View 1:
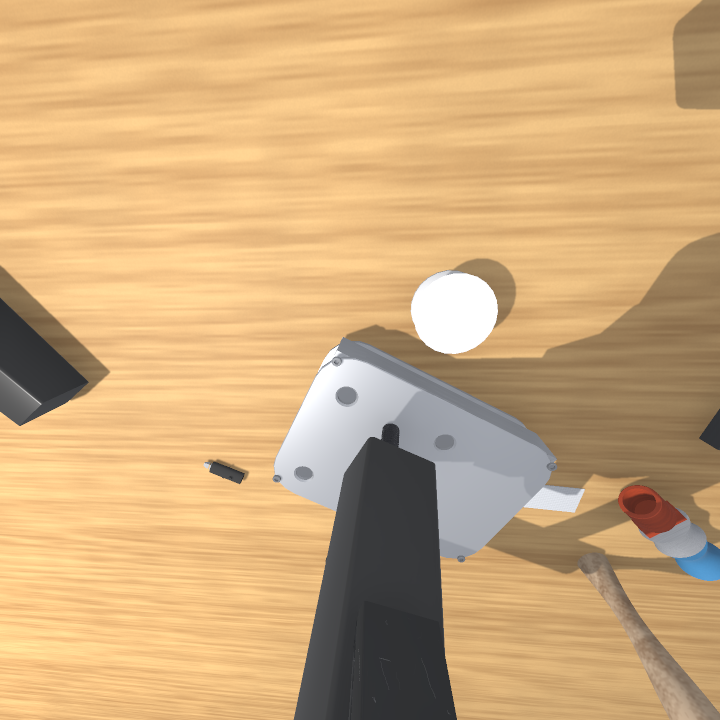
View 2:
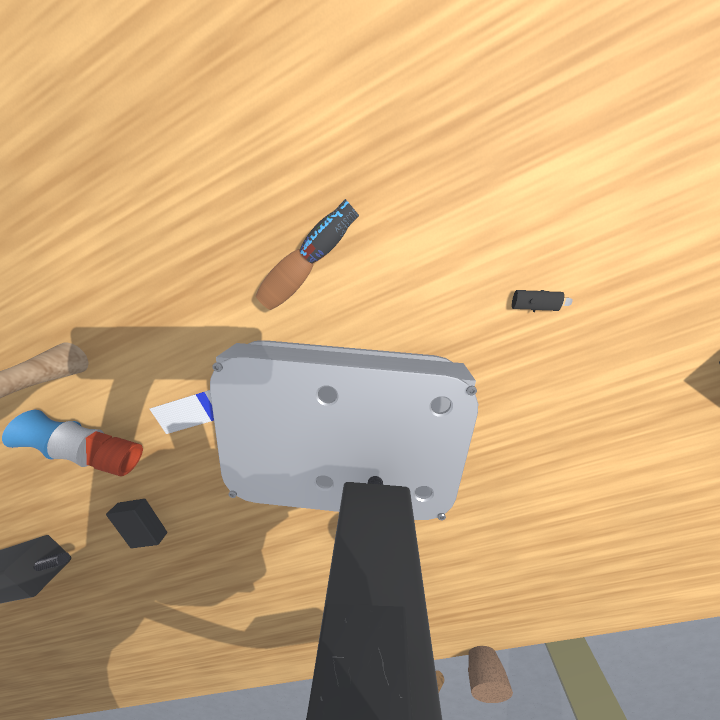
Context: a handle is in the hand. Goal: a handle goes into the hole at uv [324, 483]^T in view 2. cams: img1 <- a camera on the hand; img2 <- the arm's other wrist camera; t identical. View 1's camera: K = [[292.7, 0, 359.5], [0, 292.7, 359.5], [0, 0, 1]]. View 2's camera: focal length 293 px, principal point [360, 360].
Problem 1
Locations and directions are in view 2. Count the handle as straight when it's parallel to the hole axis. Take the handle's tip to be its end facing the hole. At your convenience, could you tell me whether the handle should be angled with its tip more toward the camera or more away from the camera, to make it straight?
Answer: Toward
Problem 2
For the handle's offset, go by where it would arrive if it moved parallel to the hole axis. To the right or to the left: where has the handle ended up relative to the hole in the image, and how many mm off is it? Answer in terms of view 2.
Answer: To the right, 25.9 mm
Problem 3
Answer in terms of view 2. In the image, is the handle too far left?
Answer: No
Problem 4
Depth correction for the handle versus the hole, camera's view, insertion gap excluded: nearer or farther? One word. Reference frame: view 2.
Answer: farther
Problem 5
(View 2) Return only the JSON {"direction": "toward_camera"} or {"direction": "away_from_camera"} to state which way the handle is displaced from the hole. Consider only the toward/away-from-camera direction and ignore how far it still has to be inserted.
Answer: {"direction": "toward_camera"}
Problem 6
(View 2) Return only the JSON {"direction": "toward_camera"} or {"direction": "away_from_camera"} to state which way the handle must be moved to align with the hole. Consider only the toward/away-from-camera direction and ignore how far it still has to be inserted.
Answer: {"direction": "away_from_camera"}
